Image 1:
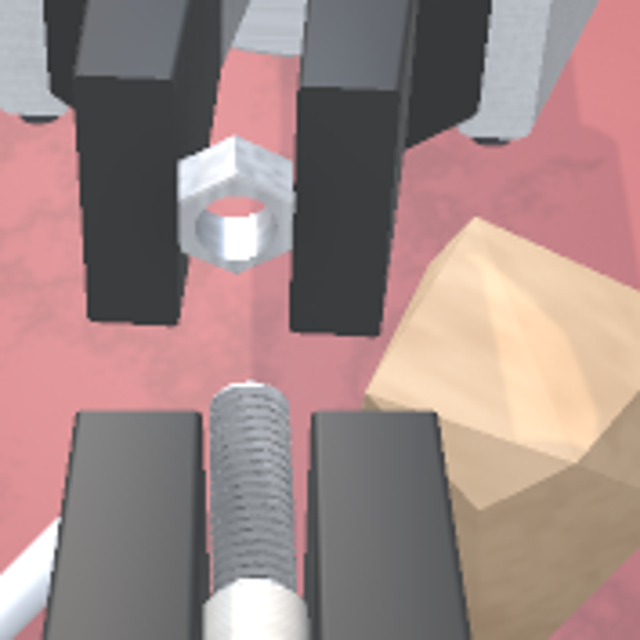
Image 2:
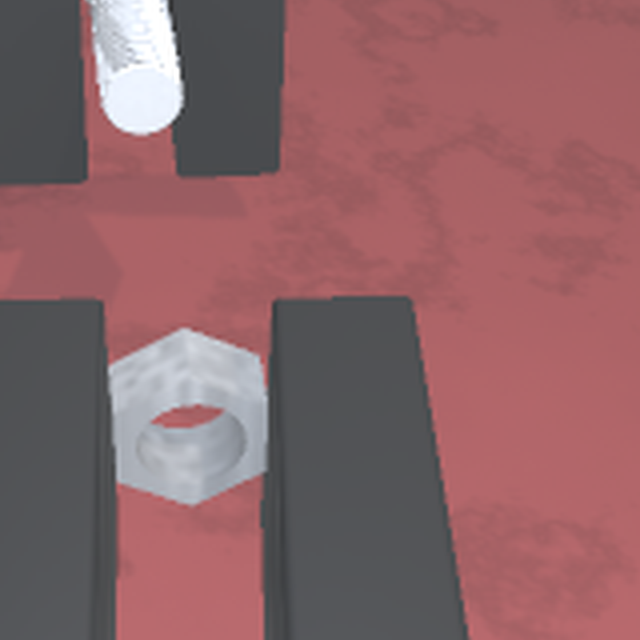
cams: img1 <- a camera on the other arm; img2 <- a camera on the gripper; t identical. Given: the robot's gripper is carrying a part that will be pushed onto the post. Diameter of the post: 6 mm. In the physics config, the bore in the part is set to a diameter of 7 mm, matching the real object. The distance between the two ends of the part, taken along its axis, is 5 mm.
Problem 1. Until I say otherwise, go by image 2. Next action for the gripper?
Swing the part's tail end 2.6° to the near side, pivoting on its leading end. Shift the part 6.4 mm to the near side. Then guide it straight on.
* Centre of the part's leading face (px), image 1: (236, 228)
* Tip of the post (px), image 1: (249, 406)
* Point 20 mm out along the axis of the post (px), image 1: (243, 209)
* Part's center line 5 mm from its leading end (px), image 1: (235, 188)
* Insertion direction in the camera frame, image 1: [0.02, 0.85, -0.53]
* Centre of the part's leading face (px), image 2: (183, 389)
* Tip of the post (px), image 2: (142, 100)
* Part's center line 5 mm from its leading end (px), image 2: (191, 444)
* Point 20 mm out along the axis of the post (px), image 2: (168, 269)
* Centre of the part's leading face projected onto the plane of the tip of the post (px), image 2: (152, 175)
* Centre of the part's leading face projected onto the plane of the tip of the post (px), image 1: (242, 459)
